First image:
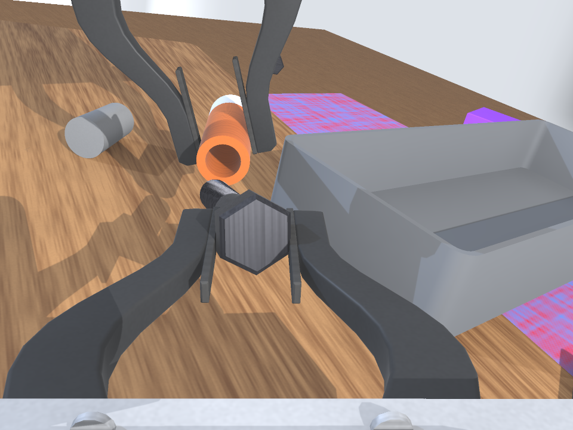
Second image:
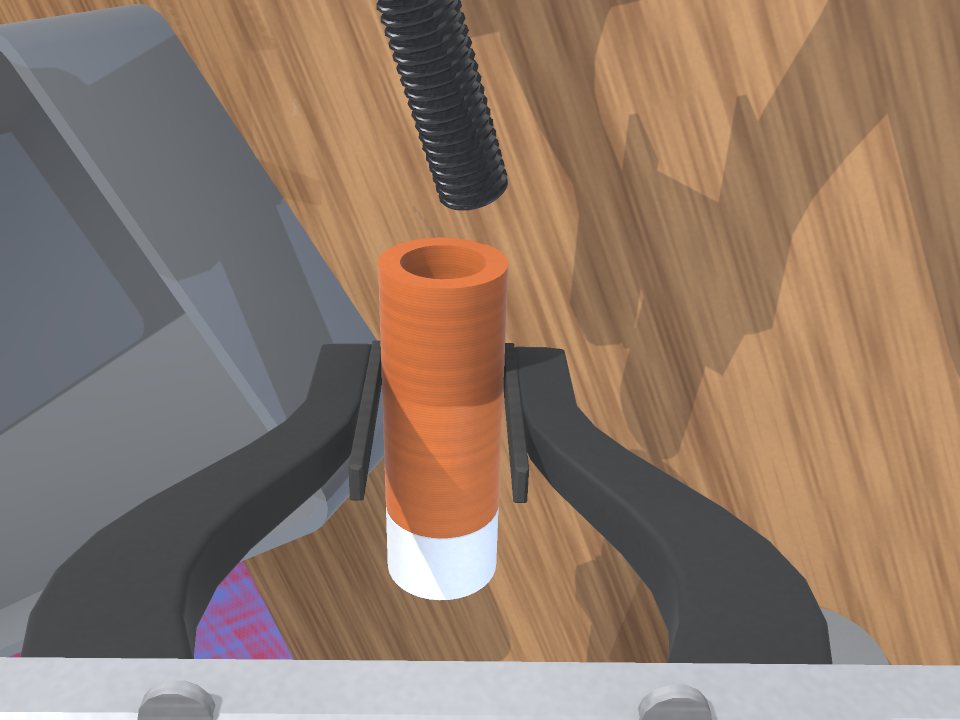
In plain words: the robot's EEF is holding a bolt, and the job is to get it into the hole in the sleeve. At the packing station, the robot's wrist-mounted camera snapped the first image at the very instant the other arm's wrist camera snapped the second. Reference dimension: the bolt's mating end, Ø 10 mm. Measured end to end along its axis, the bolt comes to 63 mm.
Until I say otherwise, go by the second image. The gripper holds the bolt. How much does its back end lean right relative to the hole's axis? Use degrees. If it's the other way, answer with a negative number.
-16
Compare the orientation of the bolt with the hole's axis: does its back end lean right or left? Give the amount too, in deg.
left, 16 degrees
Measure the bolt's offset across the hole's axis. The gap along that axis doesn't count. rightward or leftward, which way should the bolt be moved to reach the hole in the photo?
leftward
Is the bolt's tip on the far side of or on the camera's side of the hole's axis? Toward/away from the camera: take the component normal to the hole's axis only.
far side
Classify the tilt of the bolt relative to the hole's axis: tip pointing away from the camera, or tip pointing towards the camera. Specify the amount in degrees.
away, 13 degrees
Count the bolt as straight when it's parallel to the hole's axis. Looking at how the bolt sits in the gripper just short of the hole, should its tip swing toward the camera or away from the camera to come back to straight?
Its tip should swing 13° toward the camera.
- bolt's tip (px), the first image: (214, 194)
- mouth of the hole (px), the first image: (223, 161)
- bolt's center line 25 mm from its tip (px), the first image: (227, 206)
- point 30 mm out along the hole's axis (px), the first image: (216, 200)
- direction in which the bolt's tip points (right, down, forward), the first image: [-0.26, -0.18, 0.95]
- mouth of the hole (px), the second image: (443, 261)
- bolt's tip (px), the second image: (474, 191)
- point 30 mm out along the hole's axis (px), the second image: (444, 25)
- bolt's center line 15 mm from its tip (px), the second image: (444, 92)
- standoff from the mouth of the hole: 7.2 mm
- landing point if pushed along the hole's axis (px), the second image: (473, 240)
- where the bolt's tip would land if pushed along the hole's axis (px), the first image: (216, 185)
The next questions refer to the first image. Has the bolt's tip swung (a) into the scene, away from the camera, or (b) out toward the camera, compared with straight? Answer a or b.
a
